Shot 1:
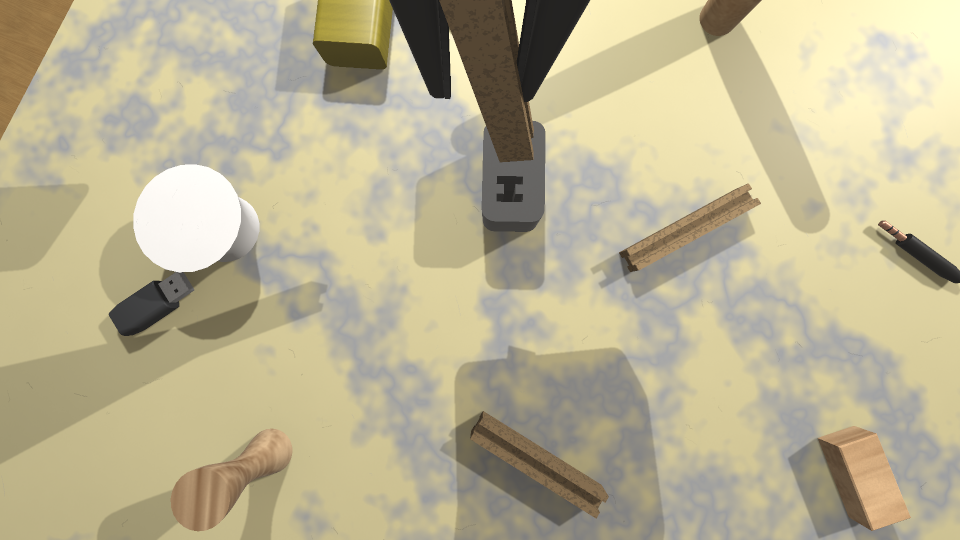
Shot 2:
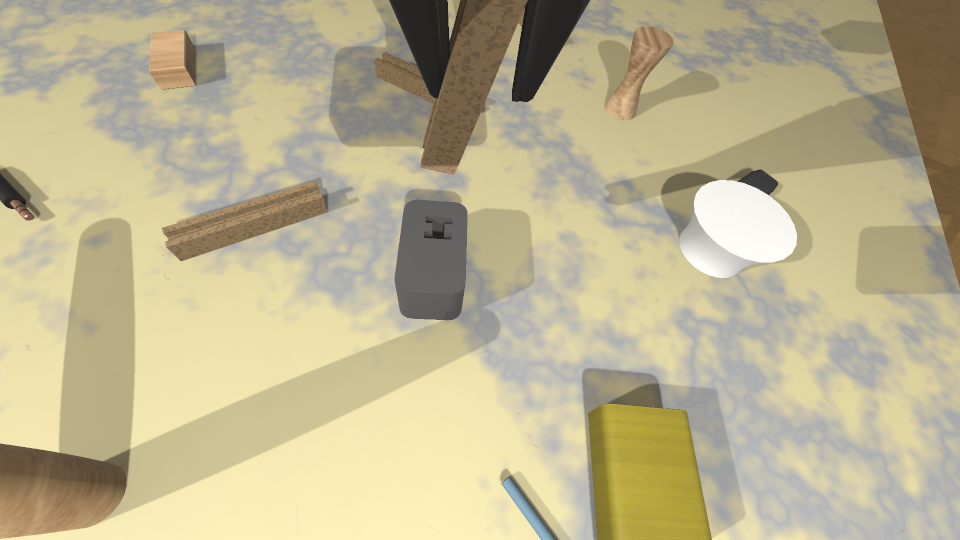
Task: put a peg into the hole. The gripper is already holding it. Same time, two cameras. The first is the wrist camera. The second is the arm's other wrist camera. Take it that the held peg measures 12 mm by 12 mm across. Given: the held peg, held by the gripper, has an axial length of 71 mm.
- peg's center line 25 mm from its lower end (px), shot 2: [456, 106]
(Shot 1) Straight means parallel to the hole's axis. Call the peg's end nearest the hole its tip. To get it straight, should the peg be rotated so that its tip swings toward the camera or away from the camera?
Away from the camera
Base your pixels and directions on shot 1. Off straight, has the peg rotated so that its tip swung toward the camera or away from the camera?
Toward the camera
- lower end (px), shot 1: [516, 146]
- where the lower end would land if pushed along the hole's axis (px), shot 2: [437, 232]
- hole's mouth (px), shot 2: [438, 227]
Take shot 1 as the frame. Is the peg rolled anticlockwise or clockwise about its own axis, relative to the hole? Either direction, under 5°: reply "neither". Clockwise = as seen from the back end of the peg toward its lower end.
neither
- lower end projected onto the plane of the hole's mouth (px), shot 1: [510, 183]
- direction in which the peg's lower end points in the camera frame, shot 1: [0.22, 0.21, 0.95]
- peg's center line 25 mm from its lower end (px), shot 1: [505, 103]
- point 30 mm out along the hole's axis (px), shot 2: [439, 181]
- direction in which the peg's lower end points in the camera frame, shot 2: [-0.30, 0.37, 0.88]
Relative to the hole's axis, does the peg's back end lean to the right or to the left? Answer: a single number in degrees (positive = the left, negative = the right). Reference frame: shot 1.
12.9
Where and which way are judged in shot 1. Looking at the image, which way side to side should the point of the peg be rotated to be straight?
Left
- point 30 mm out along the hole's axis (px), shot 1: [513, 167]
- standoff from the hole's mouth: 44.8 mm
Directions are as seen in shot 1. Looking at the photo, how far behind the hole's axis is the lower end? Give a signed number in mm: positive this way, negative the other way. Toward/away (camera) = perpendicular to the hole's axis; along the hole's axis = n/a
2.8
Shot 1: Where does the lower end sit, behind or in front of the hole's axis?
behind
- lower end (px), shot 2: [438, 157]
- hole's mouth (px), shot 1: [509, 188]
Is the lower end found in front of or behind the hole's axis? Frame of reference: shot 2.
in front
